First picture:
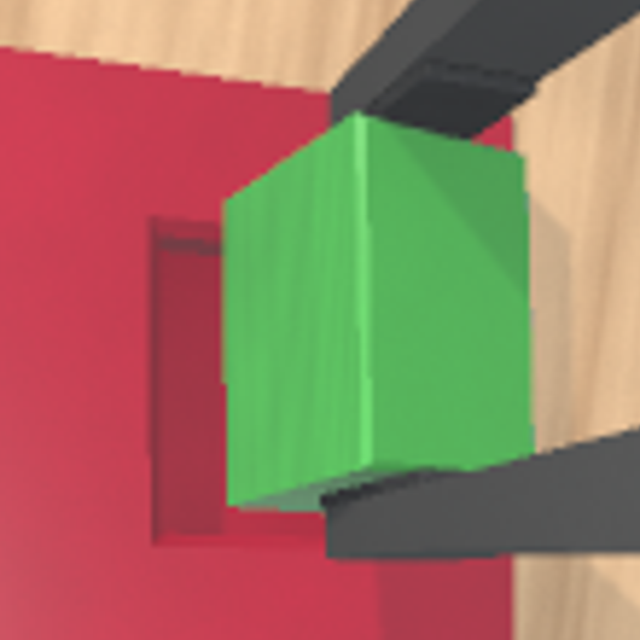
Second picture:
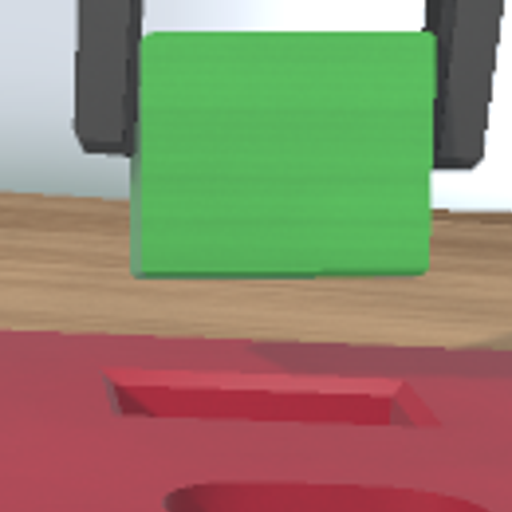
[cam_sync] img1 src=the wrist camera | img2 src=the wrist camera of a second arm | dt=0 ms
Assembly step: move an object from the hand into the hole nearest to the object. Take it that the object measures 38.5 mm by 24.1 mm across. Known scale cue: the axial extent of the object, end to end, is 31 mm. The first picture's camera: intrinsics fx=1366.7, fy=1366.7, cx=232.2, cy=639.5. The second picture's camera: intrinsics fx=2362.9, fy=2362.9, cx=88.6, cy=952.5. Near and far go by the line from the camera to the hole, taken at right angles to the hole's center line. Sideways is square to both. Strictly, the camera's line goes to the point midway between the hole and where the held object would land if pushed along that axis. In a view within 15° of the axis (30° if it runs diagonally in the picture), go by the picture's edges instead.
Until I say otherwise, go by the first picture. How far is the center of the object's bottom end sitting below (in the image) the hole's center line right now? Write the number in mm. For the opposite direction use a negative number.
0
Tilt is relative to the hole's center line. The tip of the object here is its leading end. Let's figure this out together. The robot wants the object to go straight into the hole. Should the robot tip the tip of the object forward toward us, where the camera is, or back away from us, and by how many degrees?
Back away from us, 10 degrees.
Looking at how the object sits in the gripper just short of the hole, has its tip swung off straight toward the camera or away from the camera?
Its tip has swung 10° toward the camera.
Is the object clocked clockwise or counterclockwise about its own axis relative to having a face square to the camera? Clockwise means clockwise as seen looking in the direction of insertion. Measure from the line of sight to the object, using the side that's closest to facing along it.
clockwise
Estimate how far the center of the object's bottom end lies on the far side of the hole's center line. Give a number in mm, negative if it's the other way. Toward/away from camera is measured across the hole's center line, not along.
1
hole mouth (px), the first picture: (255, 387)
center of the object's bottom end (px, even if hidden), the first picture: (302, 365)
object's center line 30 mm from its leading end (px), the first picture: (447, 304)
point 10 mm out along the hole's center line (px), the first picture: (281, 374)
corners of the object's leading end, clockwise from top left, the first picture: (225, 211), (371, 239), (376, 512), (229, 501)
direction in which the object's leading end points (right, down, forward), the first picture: [-0.49, 0.05, 0.87]
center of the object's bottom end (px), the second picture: (275, 278)
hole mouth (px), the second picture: (265, 396)
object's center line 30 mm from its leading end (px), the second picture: (277, 47)
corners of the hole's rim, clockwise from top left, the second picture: (113, 370), (394, 382), (427, 424), (126, 412)
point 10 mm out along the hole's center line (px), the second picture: (271, 324)
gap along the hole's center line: 16 mm
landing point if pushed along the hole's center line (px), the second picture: (265, 395)
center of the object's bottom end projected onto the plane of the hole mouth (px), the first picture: (259, 387)
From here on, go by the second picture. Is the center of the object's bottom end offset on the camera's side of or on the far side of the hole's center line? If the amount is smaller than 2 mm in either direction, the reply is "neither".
neither
